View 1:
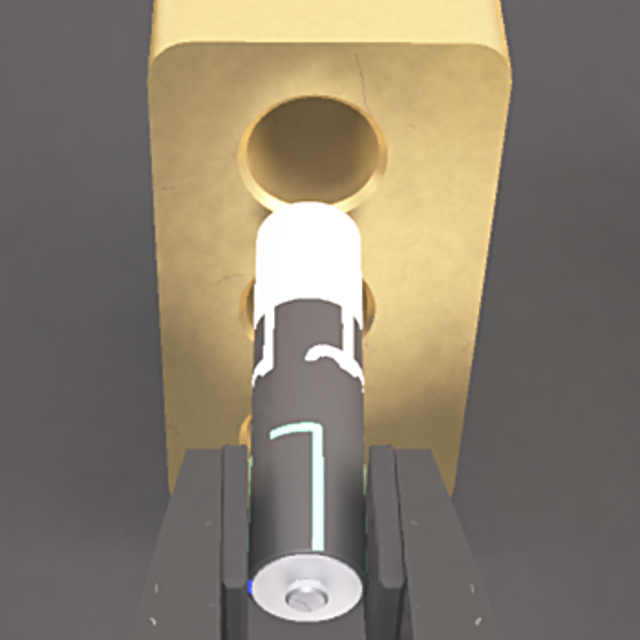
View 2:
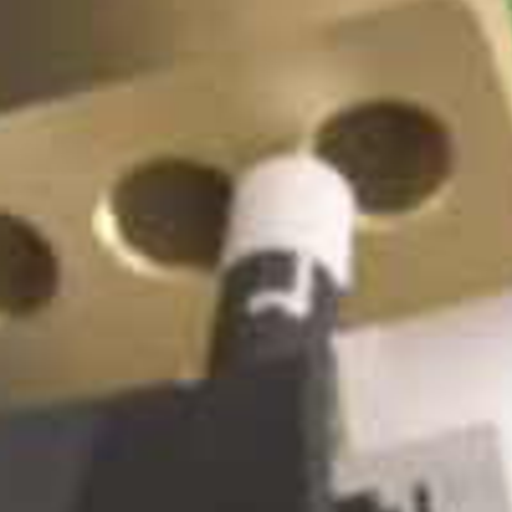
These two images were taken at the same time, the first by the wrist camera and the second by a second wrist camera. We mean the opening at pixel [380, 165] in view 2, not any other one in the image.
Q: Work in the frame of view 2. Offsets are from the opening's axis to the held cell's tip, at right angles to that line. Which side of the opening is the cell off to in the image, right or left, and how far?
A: Left, 8.0 mm
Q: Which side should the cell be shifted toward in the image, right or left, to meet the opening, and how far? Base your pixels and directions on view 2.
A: Right, 8.0 mm
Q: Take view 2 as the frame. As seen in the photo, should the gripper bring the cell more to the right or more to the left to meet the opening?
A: It should bring it more to the right.
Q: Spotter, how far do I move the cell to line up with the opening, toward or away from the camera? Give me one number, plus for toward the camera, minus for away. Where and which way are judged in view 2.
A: +2.4 mm
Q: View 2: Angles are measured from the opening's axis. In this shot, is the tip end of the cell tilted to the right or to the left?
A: It's tilted to the right.
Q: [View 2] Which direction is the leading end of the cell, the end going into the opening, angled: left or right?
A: right
